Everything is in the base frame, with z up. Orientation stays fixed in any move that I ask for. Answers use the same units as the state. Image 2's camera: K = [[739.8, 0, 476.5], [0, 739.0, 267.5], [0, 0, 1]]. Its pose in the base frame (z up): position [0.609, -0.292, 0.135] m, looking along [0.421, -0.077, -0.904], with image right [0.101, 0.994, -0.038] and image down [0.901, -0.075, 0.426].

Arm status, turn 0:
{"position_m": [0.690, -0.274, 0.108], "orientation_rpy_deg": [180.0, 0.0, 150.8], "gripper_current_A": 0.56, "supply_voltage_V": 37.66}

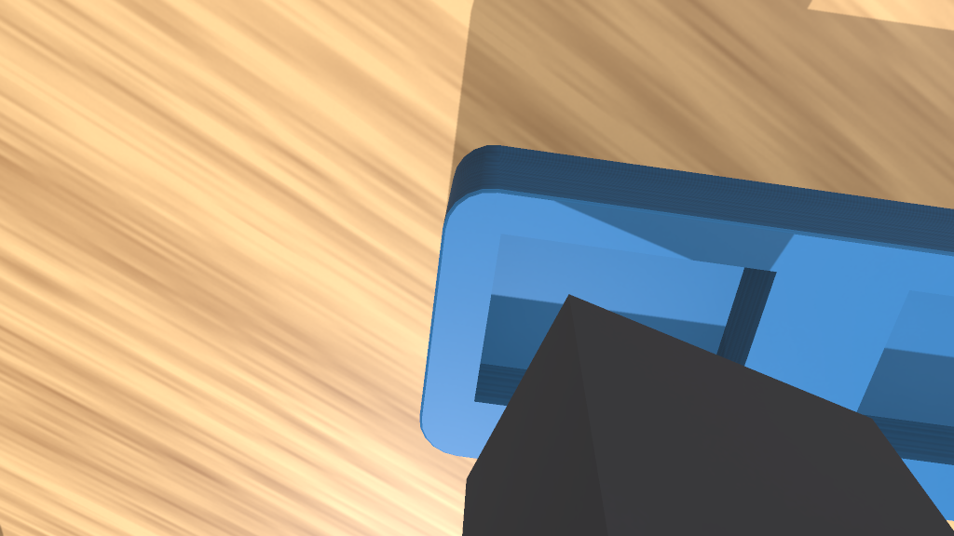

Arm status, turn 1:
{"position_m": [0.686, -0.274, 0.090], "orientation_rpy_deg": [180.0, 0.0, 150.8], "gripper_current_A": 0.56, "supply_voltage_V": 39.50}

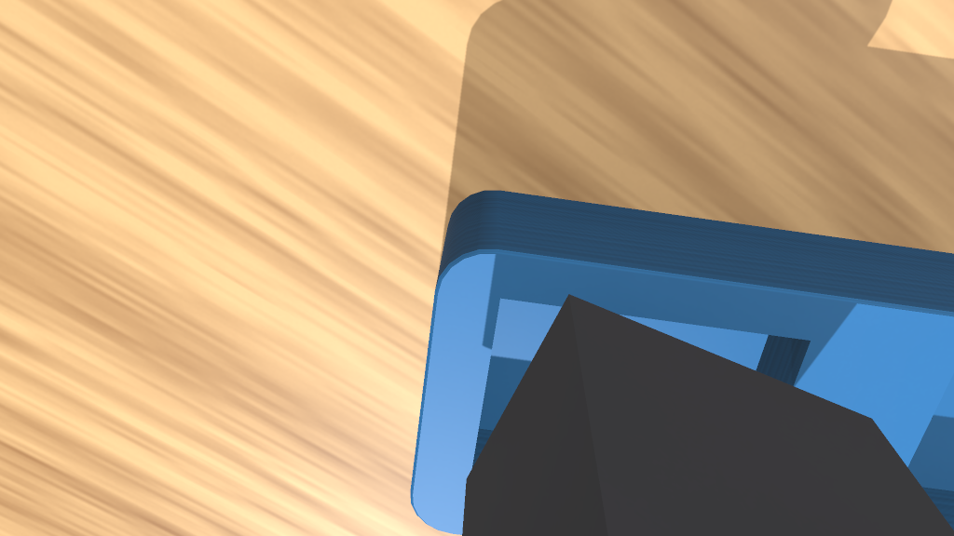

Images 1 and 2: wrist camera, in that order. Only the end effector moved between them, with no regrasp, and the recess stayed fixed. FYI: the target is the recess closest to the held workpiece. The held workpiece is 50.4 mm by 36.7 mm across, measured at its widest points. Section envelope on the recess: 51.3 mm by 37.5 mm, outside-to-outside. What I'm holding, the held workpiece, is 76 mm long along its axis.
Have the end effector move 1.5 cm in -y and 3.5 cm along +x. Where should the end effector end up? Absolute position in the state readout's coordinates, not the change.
[0.721, -0.289, 0.090]
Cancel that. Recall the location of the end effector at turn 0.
[0.690, -0.274, 0.108]
